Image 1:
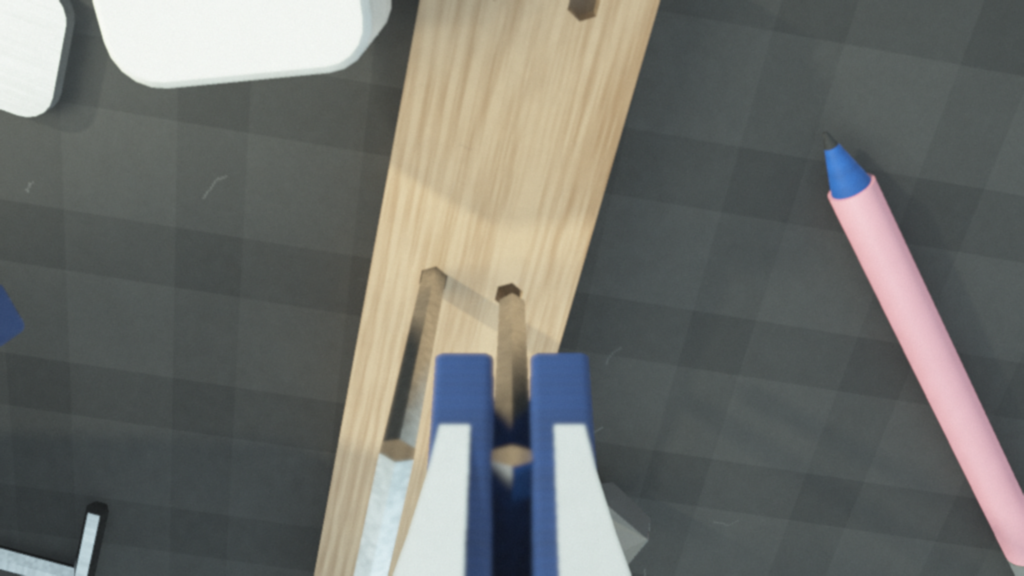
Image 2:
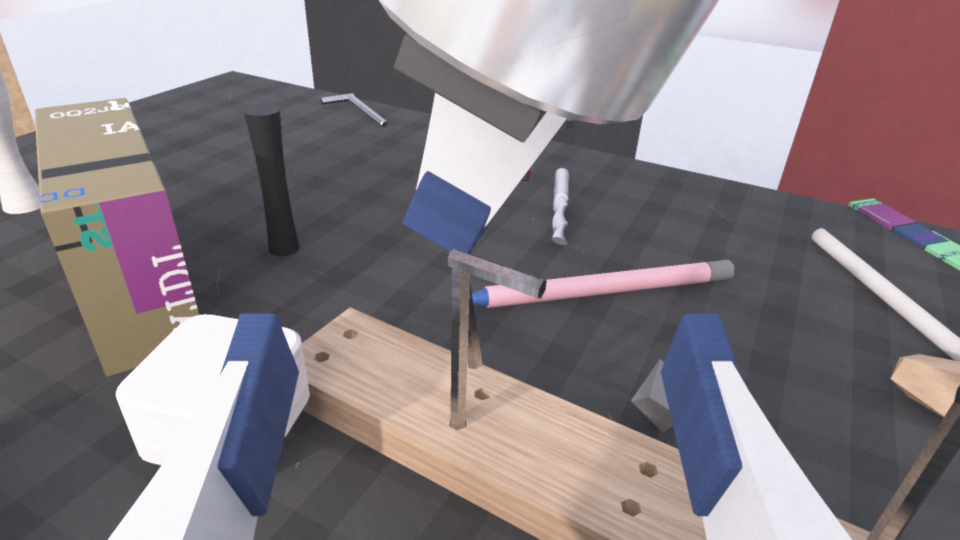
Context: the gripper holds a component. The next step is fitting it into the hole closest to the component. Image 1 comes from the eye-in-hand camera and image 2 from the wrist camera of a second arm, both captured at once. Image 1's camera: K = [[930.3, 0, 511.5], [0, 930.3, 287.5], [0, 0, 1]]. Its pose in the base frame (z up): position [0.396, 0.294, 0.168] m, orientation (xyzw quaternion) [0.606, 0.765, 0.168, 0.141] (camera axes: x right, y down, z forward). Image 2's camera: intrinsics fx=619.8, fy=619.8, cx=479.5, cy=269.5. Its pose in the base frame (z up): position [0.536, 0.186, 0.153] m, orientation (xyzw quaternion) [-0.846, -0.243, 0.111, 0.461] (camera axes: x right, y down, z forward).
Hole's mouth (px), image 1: [508, 295]
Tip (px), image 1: [511, 306]
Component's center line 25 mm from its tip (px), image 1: [511, 356]
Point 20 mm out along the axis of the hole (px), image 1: [507, 348]
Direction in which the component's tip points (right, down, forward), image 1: [0.00, -0.27, 0.96]
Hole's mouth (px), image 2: [482, 394]
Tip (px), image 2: [474, 365]
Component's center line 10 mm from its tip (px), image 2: [470, 338]
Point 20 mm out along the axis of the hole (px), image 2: [484, 344]
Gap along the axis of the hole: 10.5 mm
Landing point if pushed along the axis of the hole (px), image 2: [473, 390]
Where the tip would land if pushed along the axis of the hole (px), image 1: [512, 280]

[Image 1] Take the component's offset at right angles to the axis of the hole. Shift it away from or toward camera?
Away

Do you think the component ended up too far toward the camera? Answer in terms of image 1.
Yes

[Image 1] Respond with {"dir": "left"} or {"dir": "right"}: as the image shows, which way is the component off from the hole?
{"dir": "right"}

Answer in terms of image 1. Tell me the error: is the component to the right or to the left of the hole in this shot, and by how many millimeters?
To the right, 0.6 millimeters

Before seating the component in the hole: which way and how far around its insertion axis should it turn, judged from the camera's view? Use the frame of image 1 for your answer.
clockwise 13°

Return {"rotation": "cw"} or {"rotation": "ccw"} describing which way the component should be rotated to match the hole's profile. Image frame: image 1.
{"rotation": "cw"}

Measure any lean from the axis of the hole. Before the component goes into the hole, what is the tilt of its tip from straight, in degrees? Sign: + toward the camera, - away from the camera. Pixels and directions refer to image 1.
-10°

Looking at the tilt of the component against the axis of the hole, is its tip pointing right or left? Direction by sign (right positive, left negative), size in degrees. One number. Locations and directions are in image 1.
0
